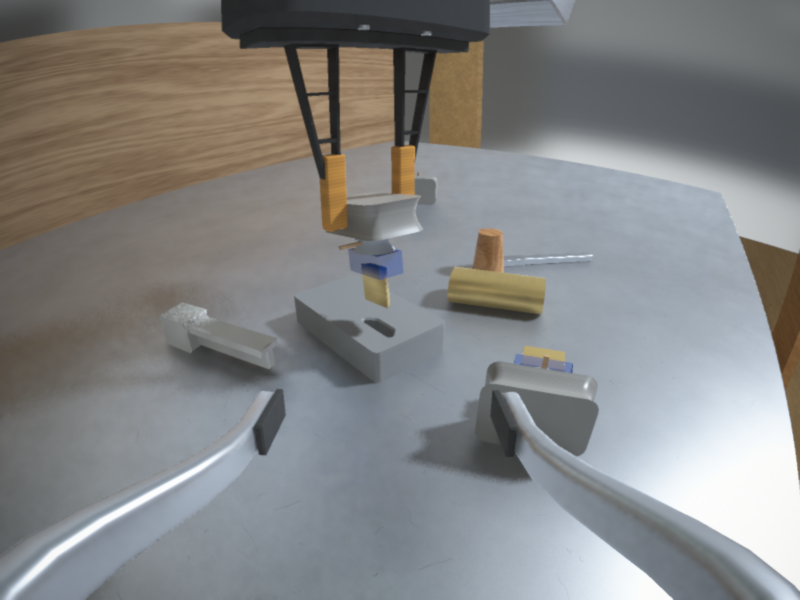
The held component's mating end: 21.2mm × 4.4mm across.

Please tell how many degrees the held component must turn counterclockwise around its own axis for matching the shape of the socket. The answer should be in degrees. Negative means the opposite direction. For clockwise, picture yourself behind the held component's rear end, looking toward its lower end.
3
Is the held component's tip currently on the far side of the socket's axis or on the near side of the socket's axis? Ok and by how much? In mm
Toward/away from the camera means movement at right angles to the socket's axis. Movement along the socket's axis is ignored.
Far side, 1.9 mm
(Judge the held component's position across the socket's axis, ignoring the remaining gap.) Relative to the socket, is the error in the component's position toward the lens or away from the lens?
Away from the lens
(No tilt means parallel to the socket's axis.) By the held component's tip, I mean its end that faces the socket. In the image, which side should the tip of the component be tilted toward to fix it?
Left
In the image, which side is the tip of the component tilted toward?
Right
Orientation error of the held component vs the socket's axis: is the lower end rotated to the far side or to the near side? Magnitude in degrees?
Near side, 7 degrees
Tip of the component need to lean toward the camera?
No
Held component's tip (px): [379, 302]
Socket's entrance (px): [380, 325]
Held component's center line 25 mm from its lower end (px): [374, 256]
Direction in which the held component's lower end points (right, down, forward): [0.08, 0.94, 0.34]
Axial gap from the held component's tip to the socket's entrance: 12.8 mm
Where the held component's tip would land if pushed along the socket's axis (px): [380, 324]
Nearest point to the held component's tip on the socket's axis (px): [379, 304]
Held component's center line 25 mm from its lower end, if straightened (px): [378, 257]
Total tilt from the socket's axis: 8 degrees
